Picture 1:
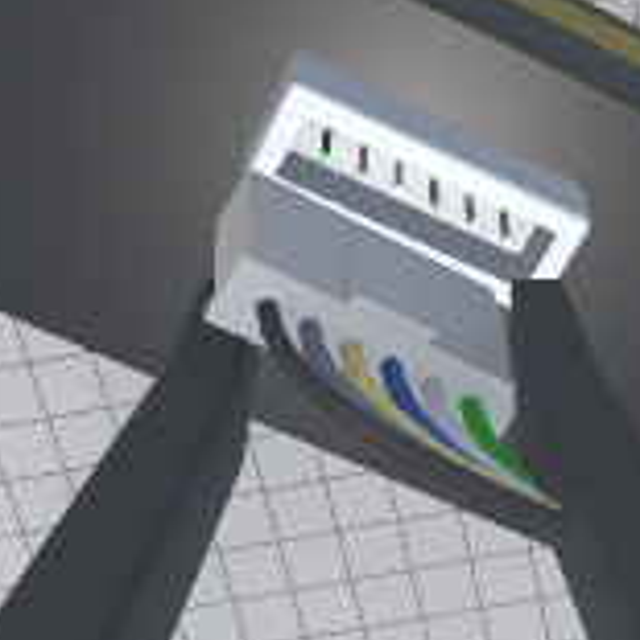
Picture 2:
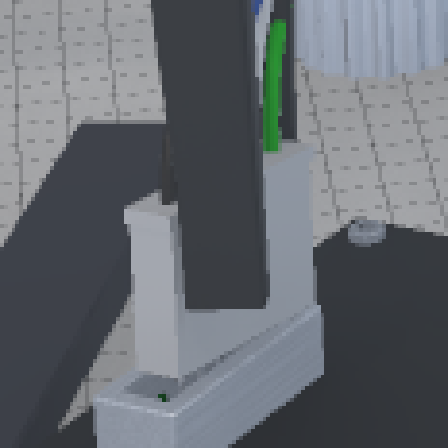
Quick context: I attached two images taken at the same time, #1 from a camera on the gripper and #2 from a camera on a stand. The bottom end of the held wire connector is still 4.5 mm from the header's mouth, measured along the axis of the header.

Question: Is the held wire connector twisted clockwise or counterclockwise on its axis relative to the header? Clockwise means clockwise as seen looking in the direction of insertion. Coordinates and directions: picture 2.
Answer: clockwise
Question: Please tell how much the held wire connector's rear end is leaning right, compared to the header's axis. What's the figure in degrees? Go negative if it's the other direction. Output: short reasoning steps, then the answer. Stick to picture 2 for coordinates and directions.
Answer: Leading end at (228, 338)
10 mm back along its center line: (224, 265)
If it were straight, that would be at (223, 267)
The difference has a component of 1.3 px right
At about 7.9 px/mm, that's 1.3 / 7.9 = 0.2 mm
Its rear end leans asin(0.2 / 10) = 1° that way, so its leading end points left
=> 1
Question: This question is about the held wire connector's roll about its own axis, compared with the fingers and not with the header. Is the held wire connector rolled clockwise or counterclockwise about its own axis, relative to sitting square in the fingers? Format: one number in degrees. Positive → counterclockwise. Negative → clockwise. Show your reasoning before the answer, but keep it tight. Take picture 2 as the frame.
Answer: Across its leading end, its midline runs from (207, 333) to (248, 342)
Square in the fingers, that would run from (202, 338) to (253, 337)
So it's rolled about 30° clockwise
=> -30
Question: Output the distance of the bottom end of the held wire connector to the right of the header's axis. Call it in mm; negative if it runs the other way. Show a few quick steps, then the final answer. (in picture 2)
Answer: Leading end at (228, 338), header at (209, 349)
Gap along the axis ≈ 4.5 mm
Pushed straight in, it lands at (229, 370)
Its miss has a component of 19.0 px right
Scale that way ≈ 7.8 px/mm
Offset = 19.0 / 7.8 = 2.4 mm
=> 2.4
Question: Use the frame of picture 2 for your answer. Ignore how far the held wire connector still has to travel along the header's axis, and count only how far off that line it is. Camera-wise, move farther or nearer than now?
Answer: Farther
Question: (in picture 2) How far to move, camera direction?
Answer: 6.7 mm away from the camera.
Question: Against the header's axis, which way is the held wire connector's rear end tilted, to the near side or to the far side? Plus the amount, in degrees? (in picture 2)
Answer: 4 deg to the far side
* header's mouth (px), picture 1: (417, 205)
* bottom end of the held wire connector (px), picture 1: (356, 254)
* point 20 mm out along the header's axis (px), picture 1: (420, 290)
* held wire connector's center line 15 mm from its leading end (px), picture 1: (365, 321)
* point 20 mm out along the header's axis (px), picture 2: (200, 208)
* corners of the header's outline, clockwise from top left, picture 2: (120, 391), (249, 298), (294, 308), (167, 402)
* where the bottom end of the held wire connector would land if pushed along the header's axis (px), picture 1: (357, 236)
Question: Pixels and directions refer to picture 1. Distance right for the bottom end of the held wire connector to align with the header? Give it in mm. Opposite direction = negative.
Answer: 6.1
